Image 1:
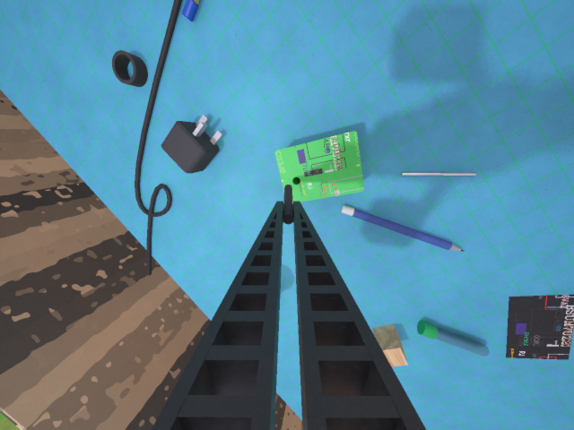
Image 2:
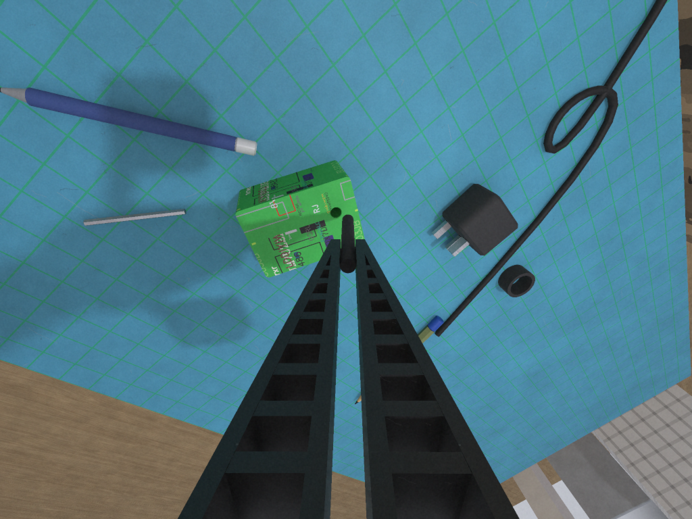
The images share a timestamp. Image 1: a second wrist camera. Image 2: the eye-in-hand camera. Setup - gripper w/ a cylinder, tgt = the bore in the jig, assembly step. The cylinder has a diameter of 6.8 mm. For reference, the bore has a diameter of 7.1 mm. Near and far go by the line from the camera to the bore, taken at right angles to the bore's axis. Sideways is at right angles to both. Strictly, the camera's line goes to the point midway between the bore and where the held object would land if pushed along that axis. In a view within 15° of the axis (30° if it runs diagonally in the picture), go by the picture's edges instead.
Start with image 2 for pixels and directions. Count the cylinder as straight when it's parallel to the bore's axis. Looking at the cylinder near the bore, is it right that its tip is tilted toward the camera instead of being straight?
No
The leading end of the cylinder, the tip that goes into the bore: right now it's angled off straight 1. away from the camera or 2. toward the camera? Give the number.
1
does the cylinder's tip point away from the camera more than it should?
yes
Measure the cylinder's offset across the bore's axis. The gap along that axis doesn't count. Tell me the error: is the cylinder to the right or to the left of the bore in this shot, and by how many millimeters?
To the right, 4.5 millimeters
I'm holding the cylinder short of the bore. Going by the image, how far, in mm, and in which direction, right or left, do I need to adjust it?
4.5 mm, left
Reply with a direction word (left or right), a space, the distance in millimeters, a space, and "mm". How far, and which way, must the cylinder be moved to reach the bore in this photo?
left 4.5 mm
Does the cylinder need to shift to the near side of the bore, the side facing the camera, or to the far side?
far
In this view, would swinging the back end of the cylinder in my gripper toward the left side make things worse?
Yes
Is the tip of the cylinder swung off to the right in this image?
Yes.
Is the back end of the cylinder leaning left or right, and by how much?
Left, 9°
